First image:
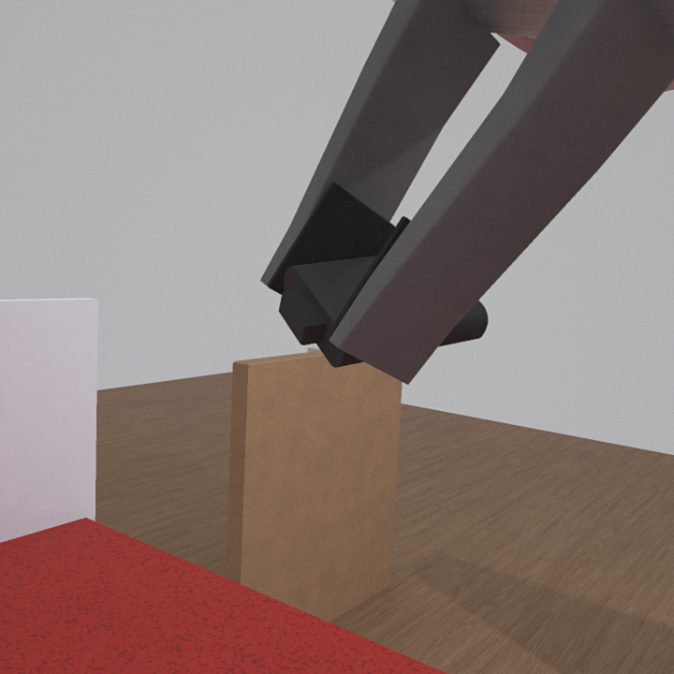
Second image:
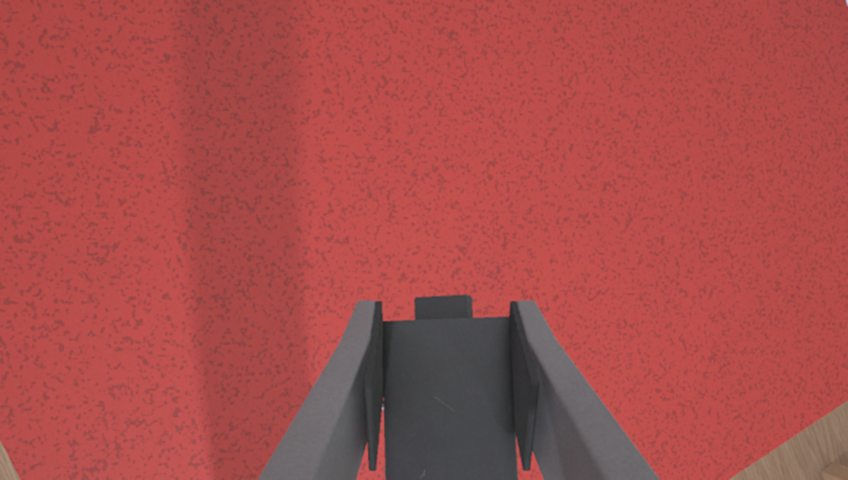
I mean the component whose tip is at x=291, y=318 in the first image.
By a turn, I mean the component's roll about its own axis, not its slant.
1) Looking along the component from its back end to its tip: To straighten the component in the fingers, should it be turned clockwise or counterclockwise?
Clockwise
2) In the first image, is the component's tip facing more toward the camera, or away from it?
Toward
